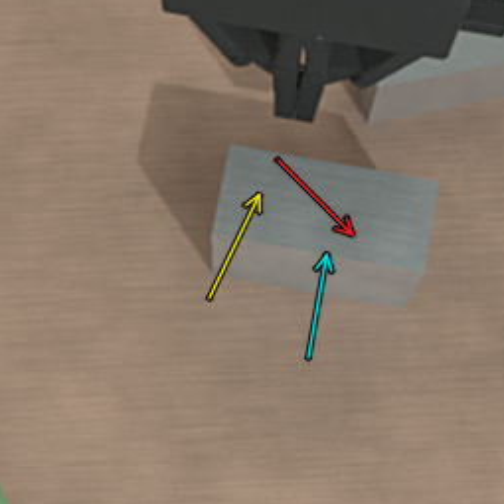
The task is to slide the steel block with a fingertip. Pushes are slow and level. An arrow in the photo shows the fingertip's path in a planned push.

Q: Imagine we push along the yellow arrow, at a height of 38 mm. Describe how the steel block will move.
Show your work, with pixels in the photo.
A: The push goes from (209, 298) to (259, 194).
In the photo, it goes mostly up.
The center of mass is at (320, 230). Projected to the push's height, it's at (323, 215).
The push's line passes left of the center of mass.
Pushing up, left of the center of mass, turns it clockwise.
Answer: It slides, and turns clockwise by about 30° (seen from above).
